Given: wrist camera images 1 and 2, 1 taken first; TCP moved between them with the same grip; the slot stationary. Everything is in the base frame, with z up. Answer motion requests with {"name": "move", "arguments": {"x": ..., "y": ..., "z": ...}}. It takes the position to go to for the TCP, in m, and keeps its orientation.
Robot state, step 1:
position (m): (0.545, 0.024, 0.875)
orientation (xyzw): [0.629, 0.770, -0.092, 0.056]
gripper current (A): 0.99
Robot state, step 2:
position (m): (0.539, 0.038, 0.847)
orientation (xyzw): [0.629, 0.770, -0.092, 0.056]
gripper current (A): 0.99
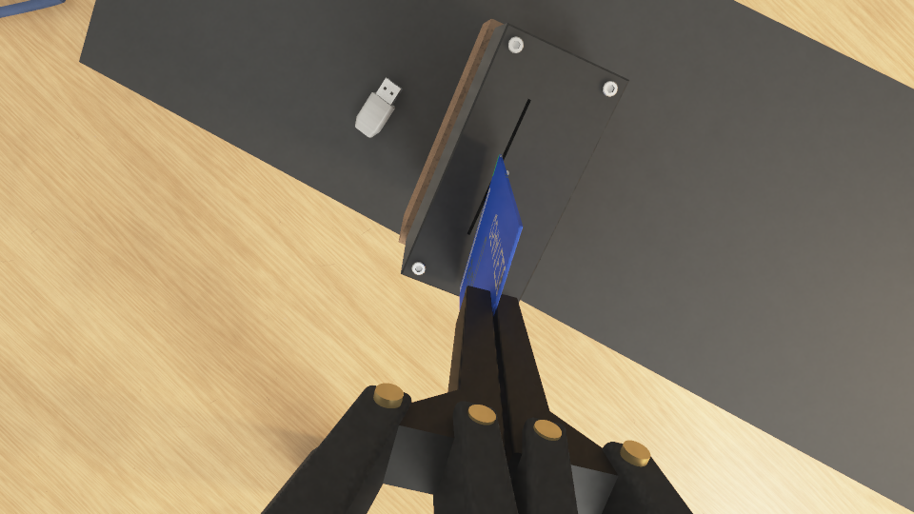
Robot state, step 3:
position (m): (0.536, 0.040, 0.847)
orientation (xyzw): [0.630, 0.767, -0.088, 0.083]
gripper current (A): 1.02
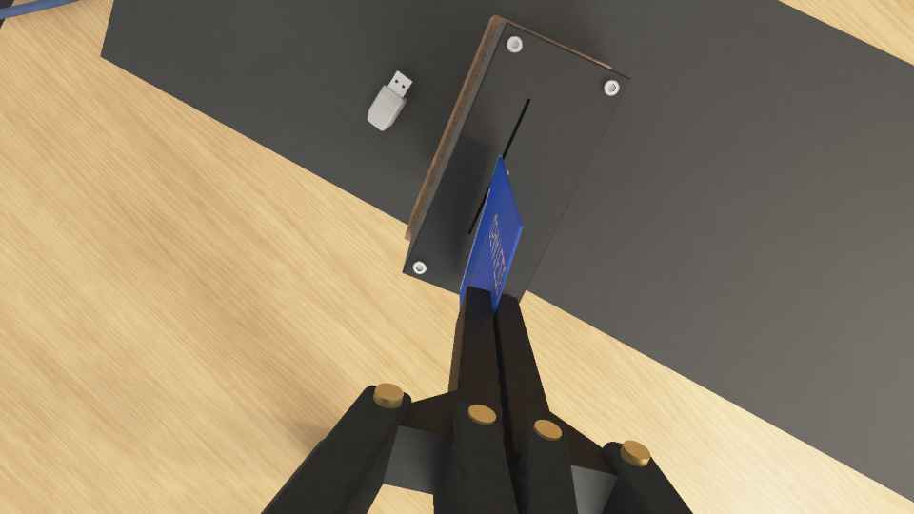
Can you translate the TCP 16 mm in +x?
{"name": "move", "arguments": {"x": 0.552, "y": 0.040, "z": 0.847}}
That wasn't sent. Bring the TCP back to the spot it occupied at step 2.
{"name": "move", "arguments": {"x": 0.539, "y": 0.038, "z": 0.847}}
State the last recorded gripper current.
1.02 A
